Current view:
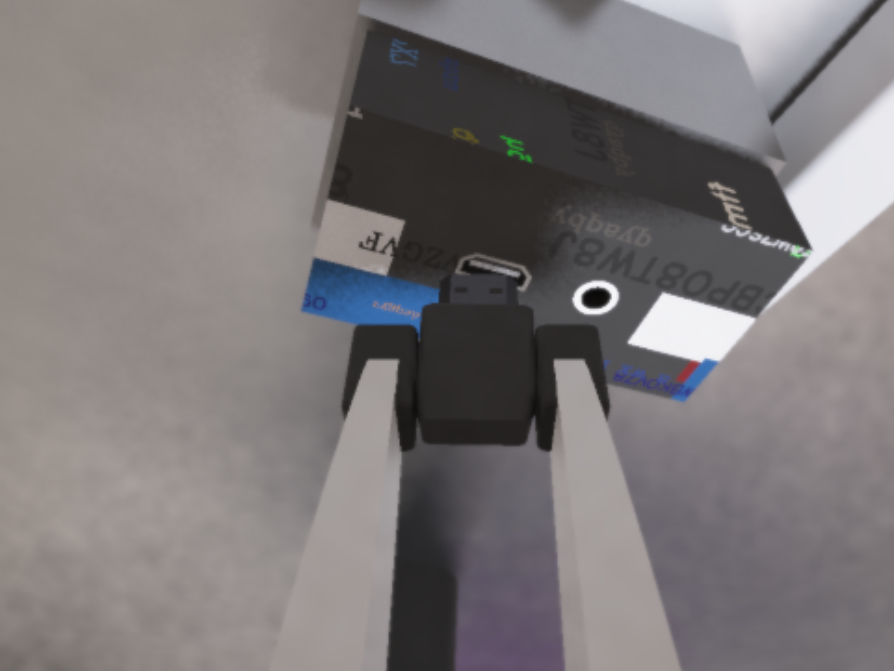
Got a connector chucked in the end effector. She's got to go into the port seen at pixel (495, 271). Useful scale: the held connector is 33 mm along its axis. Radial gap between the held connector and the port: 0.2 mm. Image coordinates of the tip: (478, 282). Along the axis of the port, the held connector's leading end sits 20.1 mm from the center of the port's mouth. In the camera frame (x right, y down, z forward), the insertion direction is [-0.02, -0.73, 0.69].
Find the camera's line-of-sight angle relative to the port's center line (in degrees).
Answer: 40
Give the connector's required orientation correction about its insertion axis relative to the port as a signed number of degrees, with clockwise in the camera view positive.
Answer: 19°
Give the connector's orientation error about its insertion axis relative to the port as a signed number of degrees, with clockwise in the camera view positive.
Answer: -19°
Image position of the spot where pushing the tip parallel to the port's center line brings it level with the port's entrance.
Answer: (478, 216)
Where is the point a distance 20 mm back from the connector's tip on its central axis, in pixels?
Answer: (476, 368)
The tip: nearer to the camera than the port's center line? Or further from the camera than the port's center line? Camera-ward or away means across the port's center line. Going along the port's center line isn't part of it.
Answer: nearer
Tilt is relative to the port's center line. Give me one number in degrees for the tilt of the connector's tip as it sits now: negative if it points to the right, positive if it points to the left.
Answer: -2°
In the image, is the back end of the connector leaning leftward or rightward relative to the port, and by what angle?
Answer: Leftward, 2°
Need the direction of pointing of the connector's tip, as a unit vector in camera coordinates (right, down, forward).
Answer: [0.01, -0.77, 0.64]
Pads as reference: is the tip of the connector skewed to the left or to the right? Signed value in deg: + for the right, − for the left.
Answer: 1
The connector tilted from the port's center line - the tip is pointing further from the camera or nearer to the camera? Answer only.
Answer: nearer
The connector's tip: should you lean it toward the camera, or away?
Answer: away
